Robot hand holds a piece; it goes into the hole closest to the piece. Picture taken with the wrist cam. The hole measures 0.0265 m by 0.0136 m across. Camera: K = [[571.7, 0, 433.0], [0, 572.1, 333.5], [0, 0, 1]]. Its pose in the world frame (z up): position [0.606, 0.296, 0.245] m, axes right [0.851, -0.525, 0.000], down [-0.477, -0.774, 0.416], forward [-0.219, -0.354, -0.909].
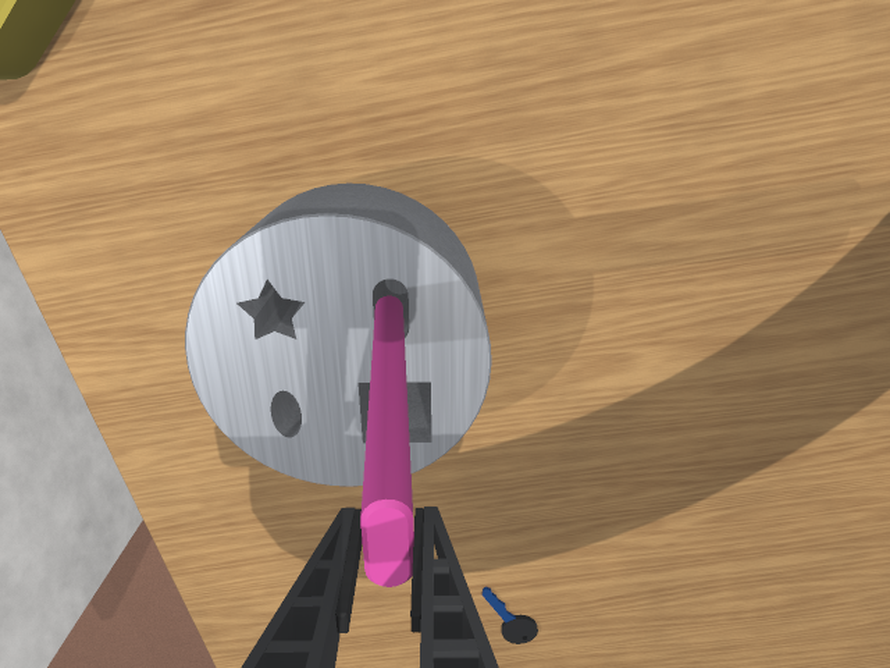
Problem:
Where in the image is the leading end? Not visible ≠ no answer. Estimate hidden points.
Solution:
[389, 323]
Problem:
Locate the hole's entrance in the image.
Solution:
[391, 311]
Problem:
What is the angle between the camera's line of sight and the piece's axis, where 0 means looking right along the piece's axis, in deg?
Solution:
24
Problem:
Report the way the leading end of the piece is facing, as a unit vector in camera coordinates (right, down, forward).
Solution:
[-0.07, -0.42, 0.91]
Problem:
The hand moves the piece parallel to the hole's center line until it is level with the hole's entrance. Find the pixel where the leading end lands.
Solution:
[390, 318]
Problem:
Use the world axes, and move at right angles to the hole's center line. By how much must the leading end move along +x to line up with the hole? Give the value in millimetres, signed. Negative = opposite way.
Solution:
1.7
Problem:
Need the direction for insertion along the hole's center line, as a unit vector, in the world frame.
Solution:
[0.00, 0.00, -1.00]
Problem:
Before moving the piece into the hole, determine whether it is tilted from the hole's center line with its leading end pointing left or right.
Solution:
left
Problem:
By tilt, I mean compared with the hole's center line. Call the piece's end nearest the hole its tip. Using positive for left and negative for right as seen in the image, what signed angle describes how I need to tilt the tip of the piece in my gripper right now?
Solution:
-4°
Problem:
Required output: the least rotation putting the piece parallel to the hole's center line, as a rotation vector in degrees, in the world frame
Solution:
[-2, -3, 0]
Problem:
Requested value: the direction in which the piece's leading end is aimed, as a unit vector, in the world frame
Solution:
[-0.06, 0.04, -1.00]
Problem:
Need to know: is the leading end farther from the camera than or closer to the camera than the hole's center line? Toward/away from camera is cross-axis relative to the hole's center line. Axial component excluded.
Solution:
farther
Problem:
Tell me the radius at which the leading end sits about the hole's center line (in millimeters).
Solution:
2.9
